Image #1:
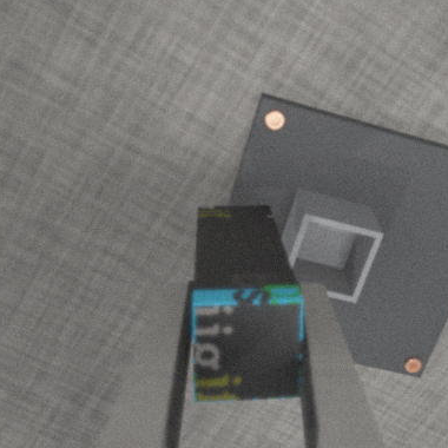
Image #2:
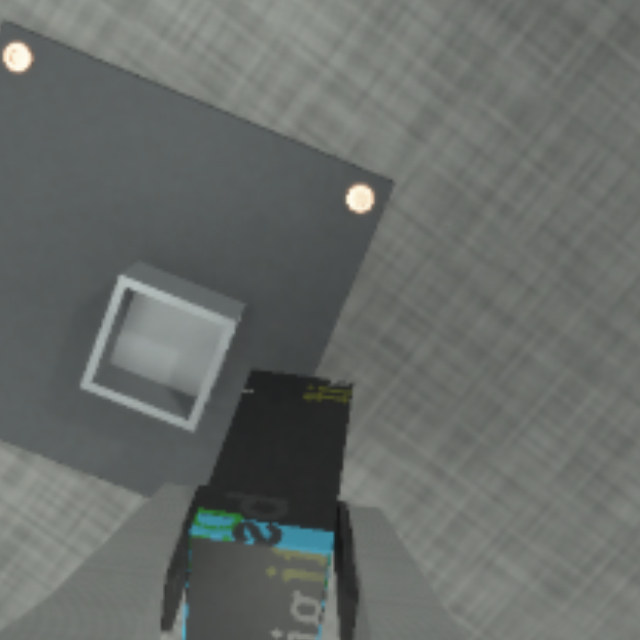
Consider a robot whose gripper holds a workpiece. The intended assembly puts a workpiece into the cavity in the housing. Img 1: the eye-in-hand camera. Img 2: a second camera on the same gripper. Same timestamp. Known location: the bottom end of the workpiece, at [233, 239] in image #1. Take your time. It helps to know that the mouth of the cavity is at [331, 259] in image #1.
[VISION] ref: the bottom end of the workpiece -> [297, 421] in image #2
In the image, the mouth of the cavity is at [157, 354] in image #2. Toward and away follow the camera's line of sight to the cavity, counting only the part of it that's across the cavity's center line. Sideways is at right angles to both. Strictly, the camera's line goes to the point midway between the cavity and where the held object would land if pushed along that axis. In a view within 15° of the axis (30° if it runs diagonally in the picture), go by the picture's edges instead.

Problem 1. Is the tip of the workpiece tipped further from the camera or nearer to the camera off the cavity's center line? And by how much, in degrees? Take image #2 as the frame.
8° nearer
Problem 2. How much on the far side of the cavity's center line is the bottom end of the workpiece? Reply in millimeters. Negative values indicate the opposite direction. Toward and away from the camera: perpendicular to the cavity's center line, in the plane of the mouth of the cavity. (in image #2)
0.7
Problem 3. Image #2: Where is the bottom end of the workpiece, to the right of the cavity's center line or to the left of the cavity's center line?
right
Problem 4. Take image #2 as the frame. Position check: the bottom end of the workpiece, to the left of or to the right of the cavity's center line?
right
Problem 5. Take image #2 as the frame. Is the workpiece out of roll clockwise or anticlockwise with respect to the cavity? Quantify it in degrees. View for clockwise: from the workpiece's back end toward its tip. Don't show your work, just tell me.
15° anticlockwise
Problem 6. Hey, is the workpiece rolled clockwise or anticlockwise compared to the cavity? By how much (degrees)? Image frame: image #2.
15° anticlockwise
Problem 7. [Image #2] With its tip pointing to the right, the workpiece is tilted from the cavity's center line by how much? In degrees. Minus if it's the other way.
0
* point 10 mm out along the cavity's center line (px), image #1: [336, 277]
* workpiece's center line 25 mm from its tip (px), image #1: [238, 273]
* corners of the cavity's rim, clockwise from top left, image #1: [309, 220], [376, 237], [352, 296], [287, 281]
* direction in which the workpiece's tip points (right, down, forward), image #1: [-0.10, -0.21, 0.97]
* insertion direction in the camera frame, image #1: [-0.06, -0.35, 0.94]
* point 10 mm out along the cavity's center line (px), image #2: [148, 366]
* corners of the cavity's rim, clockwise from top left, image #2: [125, 286], [225, 326], [188, 420], [91, 382]
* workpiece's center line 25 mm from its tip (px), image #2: [283, 481]
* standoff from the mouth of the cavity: 4.1 mm
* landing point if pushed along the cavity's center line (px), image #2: [298, 415]
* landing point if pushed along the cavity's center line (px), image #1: [233, 232]
